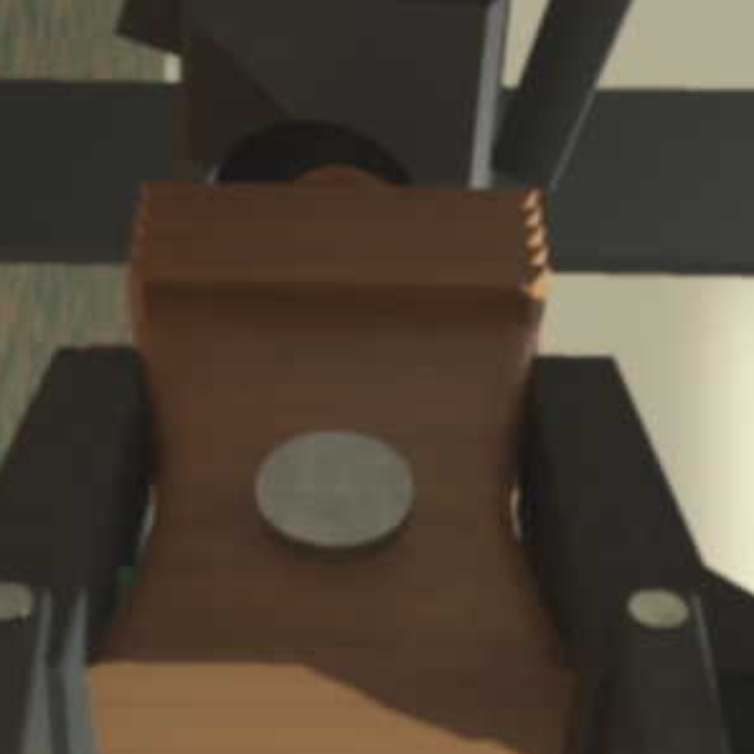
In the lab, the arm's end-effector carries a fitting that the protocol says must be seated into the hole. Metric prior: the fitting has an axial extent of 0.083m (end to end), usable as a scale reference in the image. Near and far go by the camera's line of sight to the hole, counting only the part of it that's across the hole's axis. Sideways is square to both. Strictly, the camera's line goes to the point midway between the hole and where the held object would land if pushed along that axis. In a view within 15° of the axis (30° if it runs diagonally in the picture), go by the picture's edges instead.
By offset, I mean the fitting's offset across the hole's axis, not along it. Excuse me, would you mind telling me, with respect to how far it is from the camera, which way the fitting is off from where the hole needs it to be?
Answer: Too near the camera

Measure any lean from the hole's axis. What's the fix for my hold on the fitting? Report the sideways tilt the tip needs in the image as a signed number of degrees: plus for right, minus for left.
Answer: 12°

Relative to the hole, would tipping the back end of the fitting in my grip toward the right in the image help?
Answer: No

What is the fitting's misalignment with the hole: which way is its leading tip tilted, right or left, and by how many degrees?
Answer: Left, 12 degrees

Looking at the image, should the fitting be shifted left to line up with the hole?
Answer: Yes

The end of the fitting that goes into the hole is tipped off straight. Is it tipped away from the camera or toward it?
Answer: toward

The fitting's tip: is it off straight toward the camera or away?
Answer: Toward, by 11°.
